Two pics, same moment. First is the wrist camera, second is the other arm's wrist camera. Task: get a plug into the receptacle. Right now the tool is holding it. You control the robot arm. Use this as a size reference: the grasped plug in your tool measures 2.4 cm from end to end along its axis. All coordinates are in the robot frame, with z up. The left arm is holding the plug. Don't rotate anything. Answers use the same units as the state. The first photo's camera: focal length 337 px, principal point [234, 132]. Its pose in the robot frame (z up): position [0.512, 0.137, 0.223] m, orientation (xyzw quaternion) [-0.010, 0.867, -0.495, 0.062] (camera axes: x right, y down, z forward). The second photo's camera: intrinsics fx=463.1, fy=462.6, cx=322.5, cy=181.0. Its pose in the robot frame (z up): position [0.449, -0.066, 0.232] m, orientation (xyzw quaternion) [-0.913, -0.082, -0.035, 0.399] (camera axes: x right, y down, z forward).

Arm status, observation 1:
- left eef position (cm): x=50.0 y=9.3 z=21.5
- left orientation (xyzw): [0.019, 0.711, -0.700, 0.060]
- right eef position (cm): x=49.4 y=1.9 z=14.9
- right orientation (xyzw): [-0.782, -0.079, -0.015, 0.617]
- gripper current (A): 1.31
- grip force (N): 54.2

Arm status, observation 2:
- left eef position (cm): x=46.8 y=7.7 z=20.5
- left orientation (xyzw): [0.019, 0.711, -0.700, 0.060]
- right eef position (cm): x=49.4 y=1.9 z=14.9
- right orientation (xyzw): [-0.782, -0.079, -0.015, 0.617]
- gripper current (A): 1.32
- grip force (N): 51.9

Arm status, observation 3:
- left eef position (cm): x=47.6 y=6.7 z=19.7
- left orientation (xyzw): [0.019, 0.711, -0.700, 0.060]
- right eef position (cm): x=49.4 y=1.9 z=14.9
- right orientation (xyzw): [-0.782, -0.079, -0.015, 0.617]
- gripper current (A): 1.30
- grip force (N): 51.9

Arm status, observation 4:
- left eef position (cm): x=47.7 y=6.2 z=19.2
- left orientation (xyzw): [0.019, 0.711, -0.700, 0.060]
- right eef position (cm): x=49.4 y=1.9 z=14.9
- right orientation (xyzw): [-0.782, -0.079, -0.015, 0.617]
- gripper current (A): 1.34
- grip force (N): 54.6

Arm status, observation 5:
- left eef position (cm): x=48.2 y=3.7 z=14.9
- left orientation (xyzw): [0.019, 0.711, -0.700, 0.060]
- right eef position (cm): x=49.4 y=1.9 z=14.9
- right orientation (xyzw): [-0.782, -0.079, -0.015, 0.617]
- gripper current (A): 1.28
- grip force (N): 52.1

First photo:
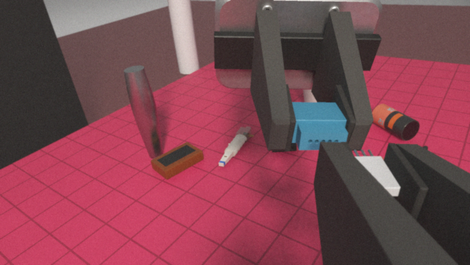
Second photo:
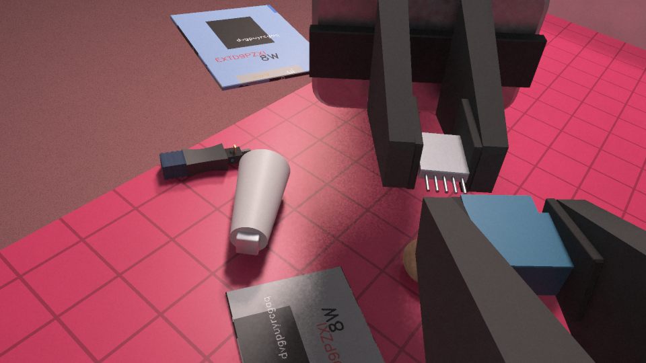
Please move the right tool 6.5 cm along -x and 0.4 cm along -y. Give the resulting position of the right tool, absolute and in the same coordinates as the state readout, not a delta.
x=42.9 y=1.5 z=14.9

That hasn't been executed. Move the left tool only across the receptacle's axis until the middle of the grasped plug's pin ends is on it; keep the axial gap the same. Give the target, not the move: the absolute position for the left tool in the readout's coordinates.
x=49.3 y=3.8 z=15.1
